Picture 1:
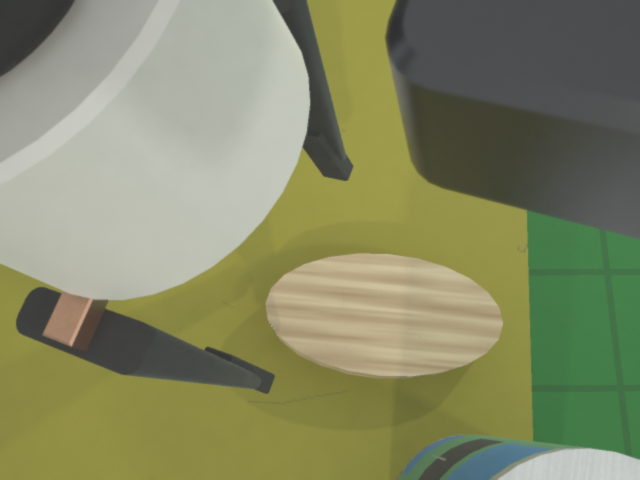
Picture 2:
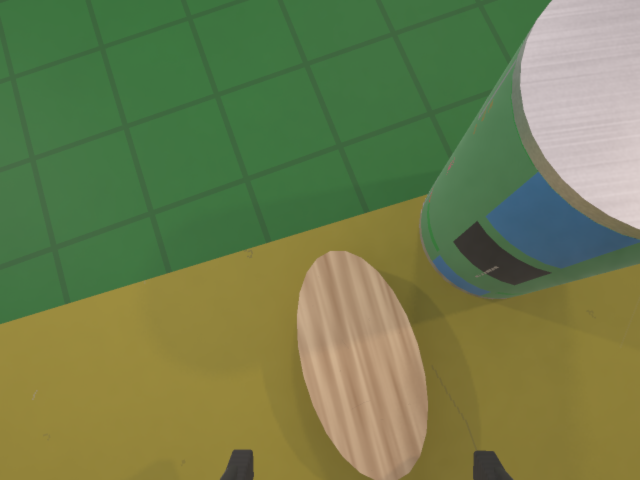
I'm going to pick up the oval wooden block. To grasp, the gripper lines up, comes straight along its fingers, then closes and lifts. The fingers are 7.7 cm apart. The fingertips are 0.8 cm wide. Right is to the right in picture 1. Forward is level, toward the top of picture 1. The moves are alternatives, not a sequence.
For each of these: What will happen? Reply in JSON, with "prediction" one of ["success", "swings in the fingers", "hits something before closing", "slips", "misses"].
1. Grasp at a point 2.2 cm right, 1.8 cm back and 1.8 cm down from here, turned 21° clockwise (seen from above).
{"prediction": "slips"}
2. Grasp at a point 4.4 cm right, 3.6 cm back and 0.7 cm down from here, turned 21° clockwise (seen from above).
{"prediction": "misses"}
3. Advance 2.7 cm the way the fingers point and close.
{"prediction": "success"}
